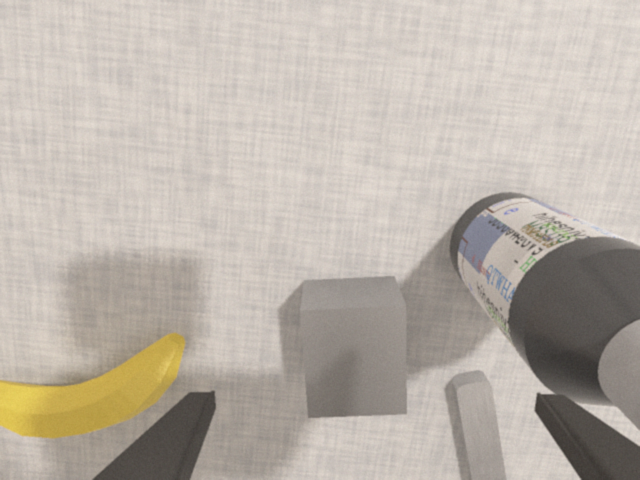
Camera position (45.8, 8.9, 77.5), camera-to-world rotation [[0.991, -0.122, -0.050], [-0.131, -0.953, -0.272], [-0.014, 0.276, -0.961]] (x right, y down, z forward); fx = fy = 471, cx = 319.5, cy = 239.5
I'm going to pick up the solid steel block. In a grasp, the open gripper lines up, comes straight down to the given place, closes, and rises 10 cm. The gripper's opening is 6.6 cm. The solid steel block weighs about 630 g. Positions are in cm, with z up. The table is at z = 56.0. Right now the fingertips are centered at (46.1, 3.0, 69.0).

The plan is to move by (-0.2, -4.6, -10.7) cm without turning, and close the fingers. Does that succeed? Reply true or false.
true
